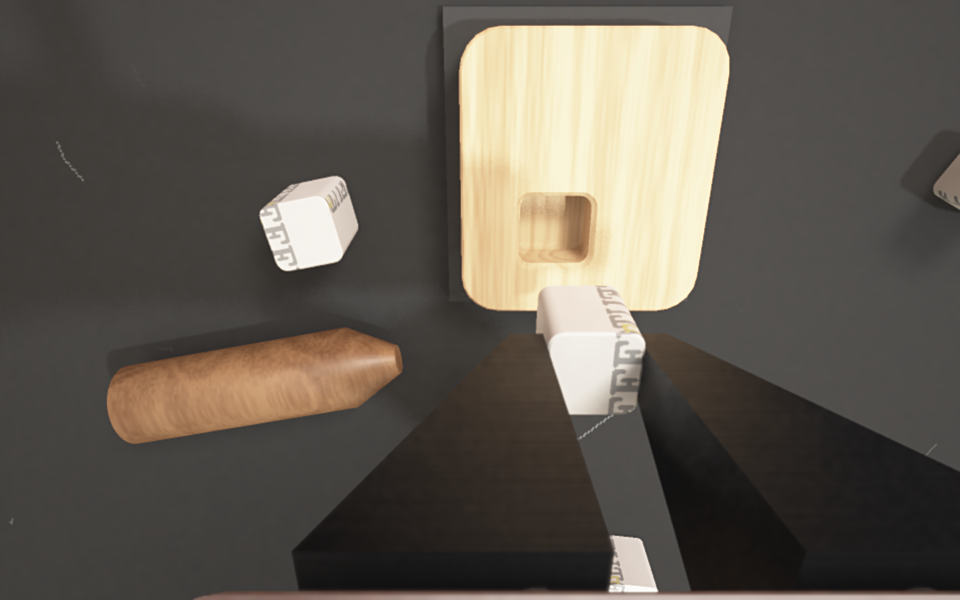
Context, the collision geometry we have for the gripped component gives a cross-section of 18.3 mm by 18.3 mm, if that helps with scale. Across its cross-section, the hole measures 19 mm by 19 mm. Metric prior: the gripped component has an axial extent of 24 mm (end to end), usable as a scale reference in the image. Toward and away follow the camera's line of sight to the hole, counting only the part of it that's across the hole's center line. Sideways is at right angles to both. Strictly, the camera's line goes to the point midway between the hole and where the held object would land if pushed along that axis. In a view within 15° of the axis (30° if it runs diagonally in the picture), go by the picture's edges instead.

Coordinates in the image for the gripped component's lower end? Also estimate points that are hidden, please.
[576, 321]
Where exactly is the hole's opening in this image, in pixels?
[555, 231]
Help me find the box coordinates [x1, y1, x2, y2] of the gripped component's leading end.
[536, 286, 618, 354]
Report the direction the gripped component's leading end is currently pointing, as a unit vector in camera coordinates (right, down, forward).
[0.00, -0.41, 0.91]
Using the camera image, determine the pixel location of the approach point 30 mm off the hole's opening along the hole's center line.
[570, 273]
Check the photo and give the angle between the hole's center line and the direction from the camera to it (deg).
19 degrees
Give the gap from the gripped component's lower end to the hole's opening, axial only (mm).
31.0 mm
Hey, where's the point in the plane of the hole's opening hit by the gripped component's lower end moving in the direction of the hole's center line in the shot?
[560, 271]
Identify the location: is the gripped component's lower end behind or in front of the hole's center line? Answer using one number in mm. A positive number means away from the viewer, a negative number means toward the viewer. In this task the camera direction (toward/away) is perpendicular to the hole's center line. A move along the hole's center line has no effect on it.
11.3
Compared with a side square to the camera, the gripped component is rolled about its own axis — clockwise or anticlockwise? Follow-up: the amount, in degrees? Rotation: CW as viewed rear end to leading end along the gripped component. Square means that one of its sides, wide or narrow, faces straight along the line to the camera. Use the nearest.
clockwise, 20 degrees
